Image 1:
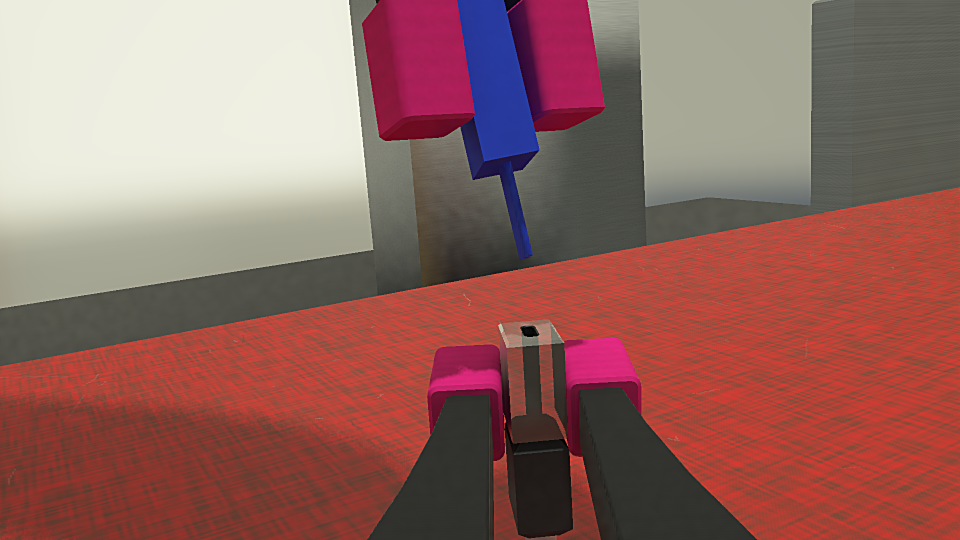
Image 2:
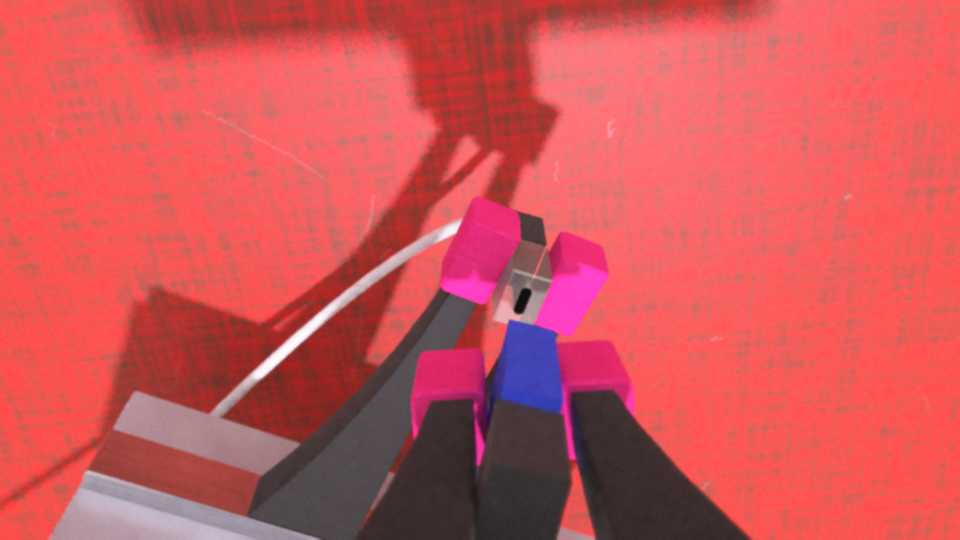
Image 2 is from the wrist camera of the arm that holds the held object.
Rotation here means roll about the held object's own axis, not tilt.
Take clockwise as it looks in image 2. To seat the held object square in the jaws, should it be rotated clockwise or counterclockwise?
counterclockwise

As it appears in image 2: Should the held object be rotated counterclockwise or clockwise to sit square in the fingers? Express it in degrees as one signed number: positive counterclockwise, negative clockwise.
17

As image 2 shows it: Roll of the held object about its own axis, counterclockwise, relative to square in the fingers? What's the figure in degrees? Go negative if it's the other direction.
-17

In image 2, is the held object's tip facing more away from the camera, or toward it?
away
